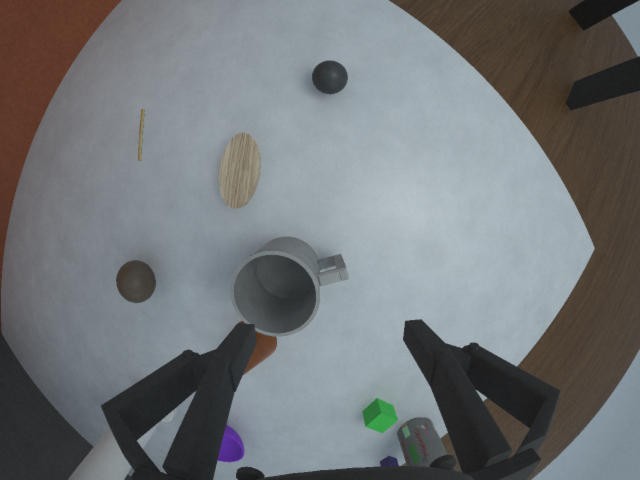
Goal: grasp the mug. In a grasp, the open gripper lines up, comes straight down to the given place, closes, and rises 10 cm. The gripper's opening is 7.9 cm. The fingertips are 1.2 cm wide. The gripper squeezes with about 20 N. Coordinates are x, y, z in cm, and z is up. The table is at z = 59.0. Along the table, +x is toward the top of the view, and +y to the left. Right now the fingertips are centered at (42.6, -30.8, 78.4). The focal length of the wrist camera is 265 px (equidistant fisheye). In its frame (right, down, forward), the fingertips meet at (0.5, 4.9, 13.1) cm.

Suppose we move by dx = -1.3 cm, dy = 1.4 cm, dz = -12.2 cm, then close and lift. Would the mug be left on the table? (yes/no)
no
